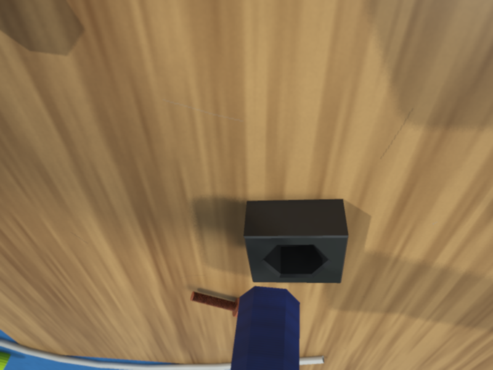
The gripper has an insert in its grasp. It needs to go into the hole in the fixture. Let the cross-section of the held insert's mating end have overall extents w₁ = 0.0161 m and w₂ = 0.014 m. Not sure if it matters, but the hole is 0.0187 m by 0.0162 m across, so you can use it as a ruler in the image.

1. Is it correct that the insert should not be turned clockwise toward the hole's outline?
Yes
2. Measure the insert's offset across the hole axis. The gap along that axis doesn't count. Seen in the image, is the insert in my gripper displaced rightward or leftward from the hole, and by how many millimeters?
Leftward, 7.2 mm
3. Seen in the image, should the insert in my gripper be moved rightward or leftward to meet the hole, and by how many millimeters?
Rightward, 7.2 mm
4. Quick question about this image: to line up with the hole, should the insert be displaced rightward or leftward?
It should be displaced rightward.
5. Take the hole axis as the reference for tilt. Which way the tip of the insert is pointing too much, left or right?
It points too much to the right.
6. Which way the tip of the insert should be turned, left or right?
It should be turned to the left.
